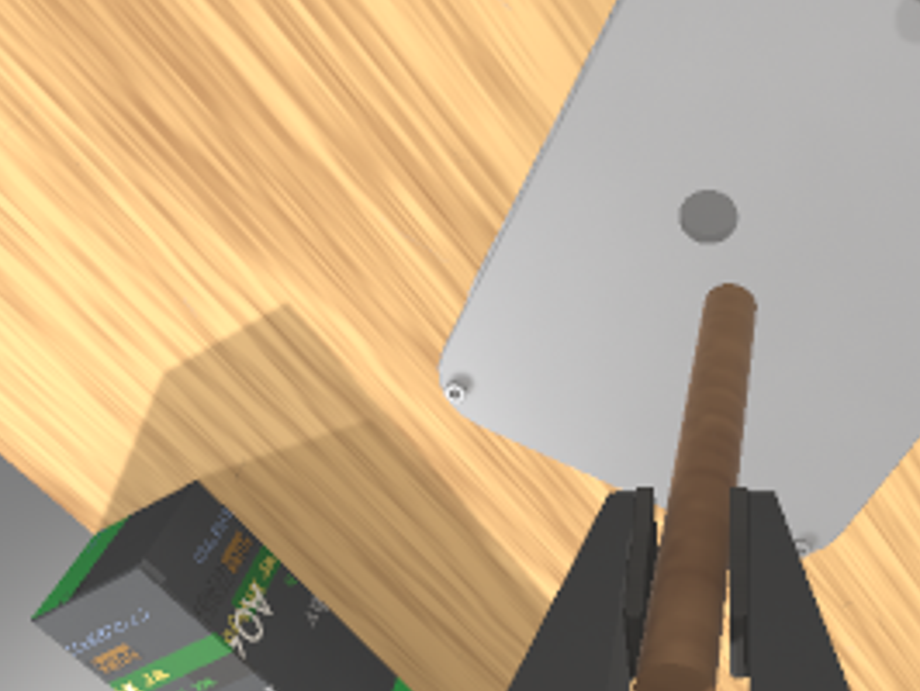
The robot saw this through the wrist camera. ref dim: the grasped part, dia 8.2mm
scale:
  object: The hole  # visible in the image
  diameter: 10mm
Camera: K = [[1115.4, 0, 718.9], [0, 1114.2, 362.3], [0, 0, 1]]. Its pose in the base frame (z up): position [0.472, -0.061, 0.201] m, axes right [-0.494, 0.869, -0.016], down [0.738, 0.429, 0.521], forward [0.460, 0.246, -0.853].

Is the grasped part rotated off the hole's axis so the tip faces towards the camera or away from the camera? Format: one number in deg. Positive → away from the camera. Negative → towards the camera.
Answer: -3

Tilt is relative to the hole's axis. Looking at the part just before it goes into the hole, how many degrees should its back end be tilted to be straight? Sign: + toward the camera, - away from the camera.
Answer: +3°

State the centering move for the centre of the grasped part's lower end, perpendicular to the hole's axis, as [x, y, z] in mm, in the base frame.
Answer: [-2.8, -6.0, 0.0]

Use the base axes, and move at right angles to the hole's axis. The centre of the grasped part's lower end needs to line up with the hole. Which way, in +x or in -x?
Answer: -x

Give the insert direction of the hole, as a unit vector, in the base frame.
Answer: [0.00, 0.00, -1.00]

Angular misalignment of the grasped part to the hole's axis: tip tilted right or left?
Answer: Right

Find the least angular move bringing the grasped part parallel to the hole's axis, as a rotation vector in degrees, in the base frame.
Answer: [-2, -4, 0]

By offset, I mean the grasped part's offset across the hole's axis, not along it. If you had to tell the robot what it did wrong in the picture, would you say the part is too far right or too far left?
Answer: I'd say it's too far right.

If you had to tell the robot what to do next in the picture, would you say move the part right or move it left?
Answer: I'd say move it left.

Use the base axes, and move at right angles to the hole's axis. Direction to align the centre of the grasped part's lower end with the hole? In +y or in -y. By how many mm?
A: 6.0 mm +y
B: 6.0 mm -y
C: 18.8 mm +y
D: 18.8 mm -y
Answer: B

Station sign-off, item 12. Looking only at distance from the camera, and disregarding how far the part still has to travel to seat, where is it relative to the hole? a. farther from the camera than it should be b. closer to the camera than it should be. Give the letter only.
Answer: a

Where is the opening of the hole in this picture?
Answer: (708, 217)

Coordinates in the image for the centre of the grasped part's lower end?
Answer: (730, 306)

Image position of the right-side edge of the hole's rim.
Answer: (737, 218)

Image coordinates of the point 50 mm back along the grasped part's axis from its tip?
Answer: (698, 526)

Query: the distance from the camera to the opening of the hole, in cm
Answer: 18.9 cm

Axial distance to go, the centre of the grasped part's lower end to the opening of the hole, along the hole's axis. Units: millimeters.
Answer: 21.4 mm

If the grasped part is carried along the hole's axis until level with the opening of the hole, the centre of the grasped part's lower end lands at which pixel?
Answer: (731, 246)

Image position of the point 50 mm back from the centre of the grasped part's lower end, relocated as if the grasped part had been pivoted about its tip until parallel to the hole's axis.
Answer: (727, 512)

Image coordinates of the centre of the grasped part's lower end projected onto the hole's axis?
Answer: (705, 275)
